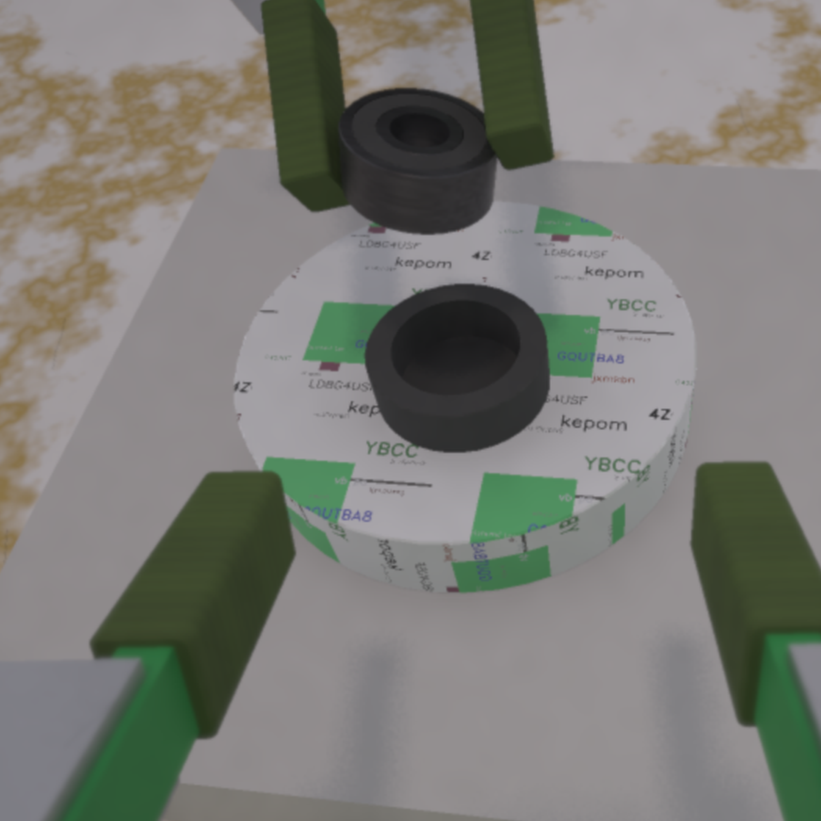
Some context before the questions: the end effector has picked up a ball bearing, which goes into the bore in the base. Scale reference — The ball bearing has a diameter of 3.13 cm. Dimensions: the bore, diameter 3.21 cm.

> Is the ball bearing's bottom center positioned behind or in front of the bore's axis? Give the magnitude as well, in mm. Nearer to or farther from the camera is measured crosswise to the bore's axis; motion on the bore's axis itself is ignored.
3.5 mm behind
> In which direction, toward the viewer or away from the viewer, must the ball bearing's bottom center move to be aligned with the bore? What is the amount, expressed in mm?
3.5 mm toward
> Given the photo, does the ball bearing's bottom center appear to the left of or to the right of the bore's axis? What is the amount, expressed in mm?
1.0 mm left
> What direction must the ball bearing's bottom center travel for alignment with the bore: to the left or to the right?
right
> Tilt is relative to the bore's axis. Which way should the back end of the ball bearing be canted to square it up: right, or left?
It should be canted left.
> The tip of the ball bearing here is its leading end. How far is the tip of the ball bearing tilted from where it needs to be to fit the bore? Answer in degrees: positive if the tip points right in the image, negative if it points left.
-11°
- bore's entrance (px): x=455, y=345
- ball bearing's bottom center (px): x=418, y=187
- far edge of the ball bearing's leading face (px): x=410, y=144
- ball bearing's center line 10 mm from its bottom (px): x=419, y=142
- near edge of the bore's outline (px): x=465, y=393
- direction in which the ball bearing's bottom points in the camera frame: [-0.15, 0.57, 0.81]
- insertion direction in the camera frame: [0.04, 0.53, 0.85]
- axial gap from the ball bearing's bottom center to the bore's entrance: 42.5 mm
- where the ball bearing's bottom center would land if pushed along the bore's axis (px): x=449, y=336
